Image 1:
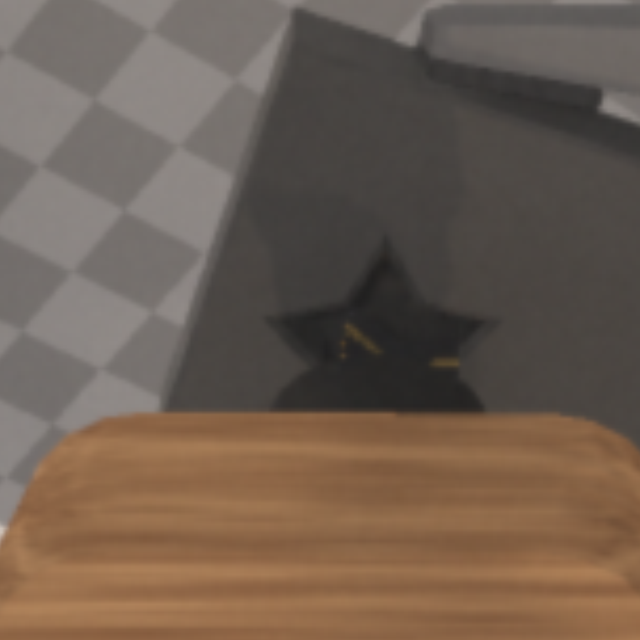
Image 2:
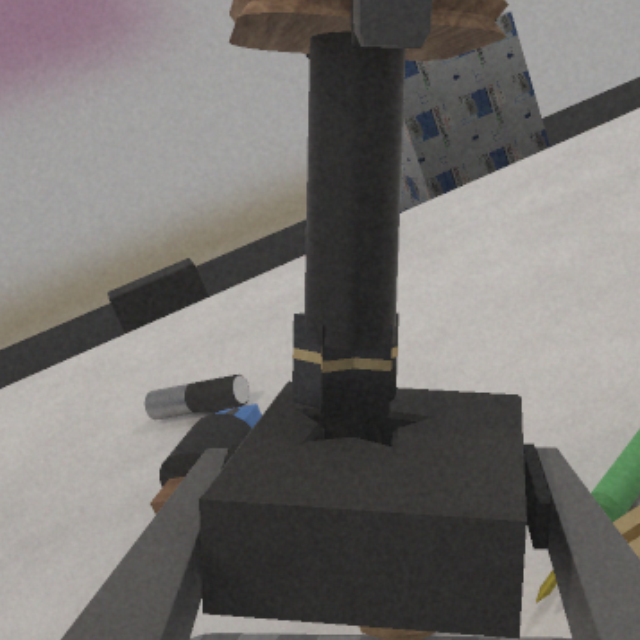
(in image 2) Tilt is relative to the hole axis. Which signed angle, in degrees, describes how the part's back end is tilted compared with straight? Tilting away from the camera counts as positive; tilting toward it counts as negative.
+4°

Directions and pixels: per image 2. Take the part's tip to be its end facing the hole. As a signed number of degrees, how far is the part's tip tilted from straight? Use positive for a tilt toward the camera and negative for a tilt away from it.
+4°

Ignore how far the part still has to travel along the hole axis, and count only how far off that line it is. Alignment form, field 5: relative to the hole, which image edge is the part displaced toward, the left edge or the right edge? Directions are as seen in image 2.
Left edge
